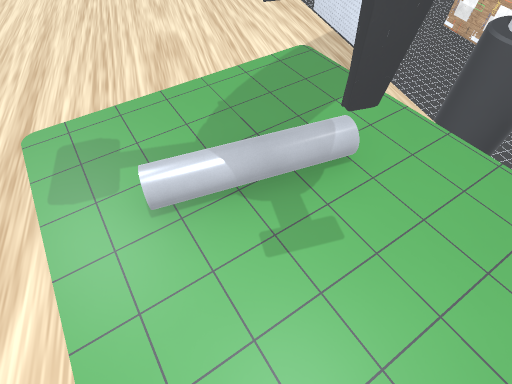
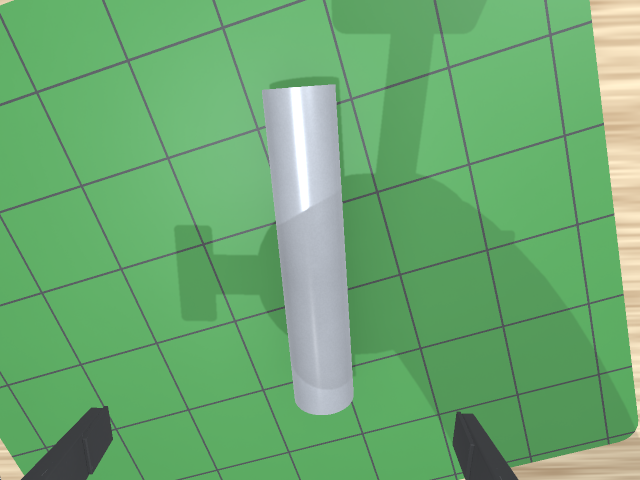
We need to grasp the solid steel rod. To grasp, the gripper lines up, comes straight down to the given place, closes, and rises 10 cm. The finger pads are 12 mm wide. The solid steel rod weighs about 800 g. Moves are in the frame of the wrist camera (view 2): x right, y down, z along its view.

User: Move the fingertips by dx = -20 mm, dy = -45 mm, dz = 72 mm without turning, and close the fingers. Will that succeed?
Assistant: Yes.

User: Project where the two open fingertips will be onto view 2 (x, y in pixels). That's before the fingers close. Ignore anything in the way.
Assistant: (139, 264) and (366, 268)
